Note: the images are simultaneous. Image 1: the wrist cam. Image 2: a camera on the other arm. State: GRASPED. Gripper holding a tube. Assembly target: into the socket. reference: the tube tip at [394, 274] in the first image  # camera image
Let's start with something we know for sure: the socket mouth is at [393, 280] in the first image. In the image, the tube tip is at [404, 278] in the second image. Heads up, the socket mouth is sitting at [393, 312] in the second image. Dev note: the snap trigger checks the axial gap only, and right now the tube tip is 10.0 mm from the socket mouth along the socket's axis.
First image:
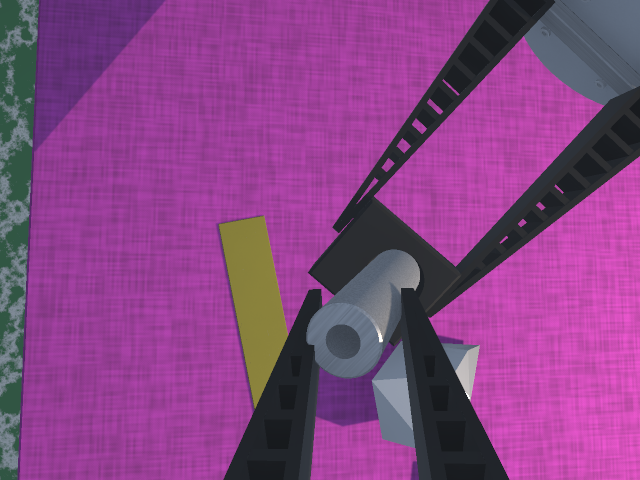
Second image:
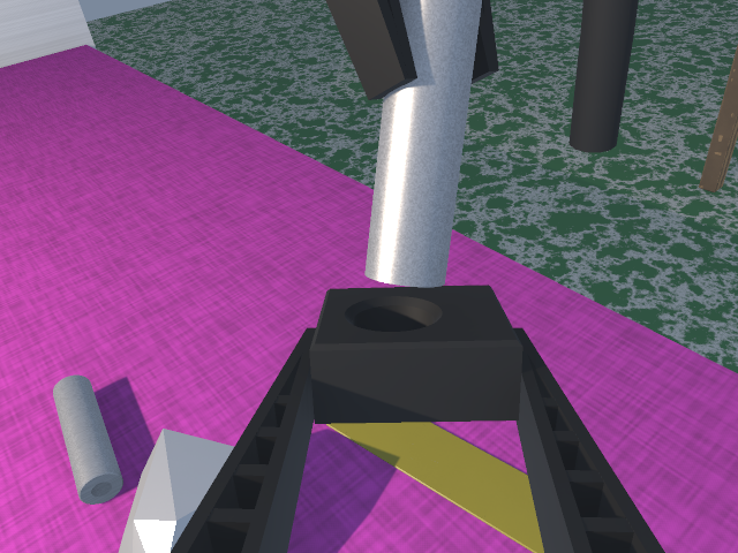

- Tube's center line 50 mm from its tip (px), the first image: [365, 312]
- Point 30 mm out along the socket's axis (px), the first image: [395, 300]
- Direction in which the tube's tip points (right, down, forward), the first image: [0.30, -0.15, 0.94]
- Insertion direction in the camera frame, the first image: [0.12, -0.15, 0.98]
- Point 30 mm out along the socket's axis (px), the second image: [390, 191]
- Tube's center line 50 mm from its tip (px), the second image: [431, 57]
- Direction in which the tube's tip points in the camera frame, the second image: [-0.11, 0.98, 0.18]
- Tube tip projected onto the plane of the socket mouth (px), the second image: [405, 317]
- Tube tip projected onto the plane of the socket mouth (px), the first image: [394, 268]
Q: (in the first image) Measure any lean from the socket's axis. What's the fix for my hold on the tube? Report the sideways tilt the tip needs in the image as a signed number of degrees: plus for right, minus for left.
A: -11°
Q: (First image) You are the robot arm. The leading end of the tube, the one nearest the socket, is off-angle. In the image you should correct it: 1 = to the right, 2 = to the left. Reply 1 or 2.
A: 2
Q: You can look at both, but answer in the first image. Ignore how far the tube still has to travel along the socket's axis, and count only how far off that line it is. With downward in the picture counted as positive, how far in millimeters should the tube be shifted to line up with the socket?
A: +5 mm
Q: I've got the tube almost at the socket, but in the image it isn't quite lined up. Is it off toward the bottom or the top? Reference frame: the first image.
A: top
